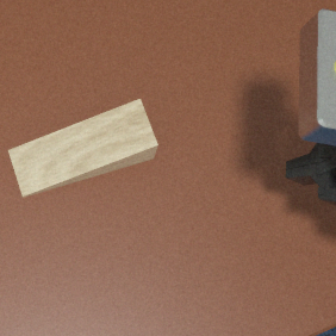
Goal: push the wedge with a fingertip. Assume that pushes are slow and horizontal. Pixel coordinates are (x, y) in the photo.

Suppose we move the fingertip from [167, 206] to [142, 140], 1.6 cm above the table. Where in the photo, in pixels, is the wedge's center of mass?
[99, 145]

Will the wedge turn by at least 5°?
Yes.
